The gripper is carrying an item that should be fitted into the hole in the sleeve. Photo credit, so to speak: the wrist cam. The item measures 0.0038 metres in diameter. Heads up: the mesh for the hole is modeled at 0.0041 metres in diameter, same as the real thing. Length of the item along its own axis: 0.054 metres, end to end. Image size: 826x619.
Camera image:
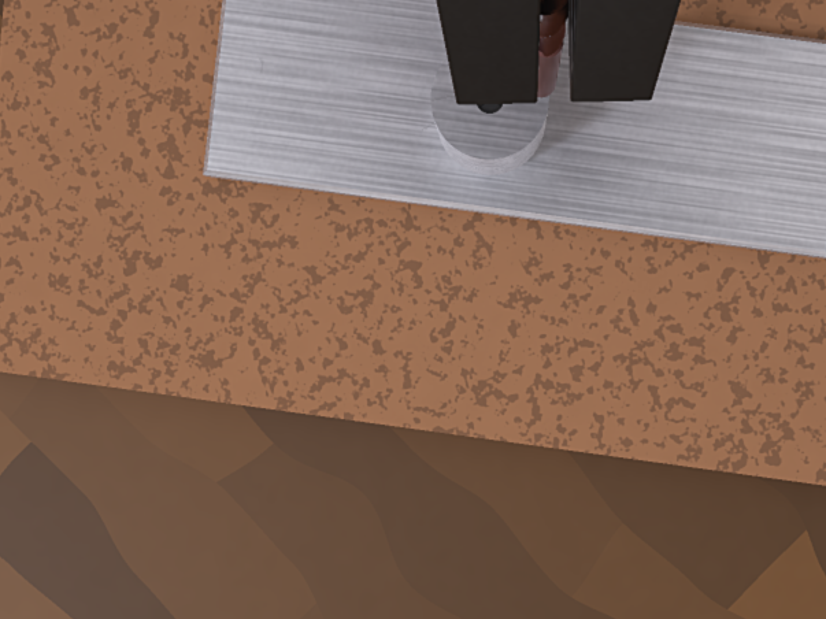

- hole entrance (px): [489, 99]
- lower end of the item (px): [541, 83]
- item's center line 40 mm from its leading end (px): [552, 3]
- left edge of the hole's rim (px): [475, 99]
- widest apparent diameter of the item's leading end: 29 px
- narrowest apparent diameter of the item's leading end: 28 px
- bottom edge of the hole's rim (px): [489, 113]
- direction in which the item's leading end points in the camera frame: [0.04, -0.10, 0.99]
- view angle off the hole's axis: 11 deg
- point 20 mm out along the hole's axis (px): [487, 68]
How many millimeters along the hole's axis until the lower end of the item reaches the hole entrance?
Unclear when looking along the axis: roughly 0 to 14 mm. A side view would help.
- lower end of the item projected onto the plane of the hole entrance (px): [539, 99]
